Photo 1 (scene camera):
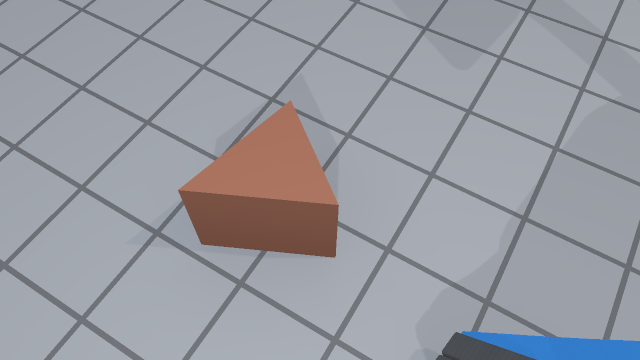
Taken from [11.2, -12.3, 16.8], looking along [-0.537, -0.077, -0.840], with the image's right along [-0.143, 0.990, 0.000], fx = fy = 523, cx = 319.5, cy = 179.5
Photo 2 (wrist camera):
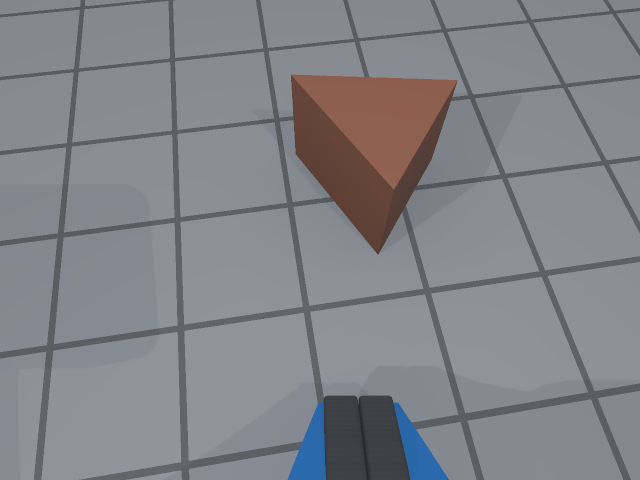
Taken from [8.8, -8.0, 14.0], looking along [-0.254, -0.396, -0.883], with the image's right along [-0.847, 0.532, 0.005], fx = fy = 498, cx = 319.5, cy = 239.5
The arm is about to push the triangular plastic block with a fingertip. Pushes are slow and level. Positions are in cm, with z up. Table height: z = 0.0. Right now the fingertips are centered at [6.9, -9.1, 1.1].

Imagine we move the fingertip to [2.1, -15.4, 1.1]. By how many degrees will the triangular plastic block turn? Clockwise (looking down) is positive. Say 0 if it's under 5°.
-19
